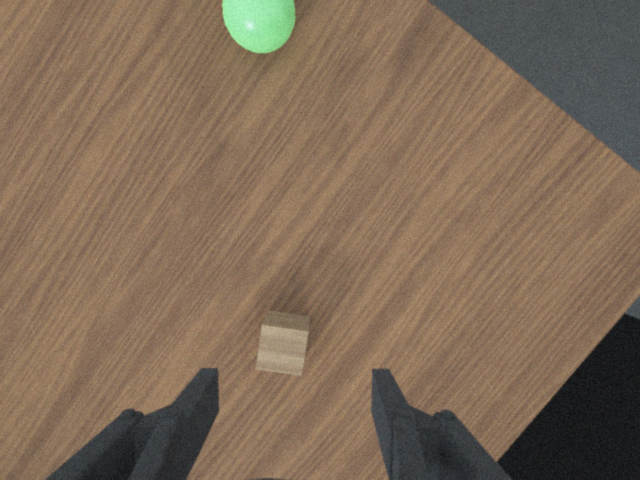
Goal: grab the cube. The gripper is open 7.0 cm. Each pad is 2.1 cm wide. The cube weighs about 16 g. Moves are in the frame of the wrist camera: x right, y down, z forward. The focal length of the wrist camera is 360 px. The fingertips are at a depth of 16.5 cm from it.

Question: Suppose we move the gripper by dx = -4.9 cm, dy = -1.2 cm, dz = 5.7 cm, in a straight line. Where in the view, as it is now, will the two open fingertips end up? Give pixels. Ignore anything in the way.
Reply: [164, 331] and [278, 332]

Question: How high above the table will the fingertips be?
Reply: 3.8 cm

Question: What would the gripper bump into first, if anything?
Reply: Nothing

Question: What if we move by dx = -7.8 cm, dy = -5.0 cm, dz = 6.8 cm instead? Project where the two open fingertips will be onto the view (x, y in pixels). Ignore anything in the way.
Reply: [127, 269] and [236, 270]

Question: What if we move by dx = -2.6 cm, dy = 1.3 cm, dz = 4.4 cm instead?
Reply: [195, 381] and [315, 381]

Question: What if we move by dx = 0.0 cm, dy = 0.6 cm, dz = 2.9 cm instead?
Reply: [233, 378] and [363, 379]

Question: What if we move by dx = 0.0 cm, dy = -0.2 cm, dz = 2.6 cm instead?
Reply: [232, 365] and [364, 366]

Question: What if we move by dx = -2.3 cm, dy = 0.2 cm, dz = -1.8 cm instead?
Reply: [148, 413] and [320, 414]

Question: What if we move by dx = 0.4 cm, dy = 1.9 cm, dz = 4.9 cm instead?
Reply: [248, 388] and [365, 388]

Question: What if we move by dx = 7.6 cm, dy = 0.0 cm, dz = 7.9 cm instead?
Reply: [364, 341] and [467, 341]
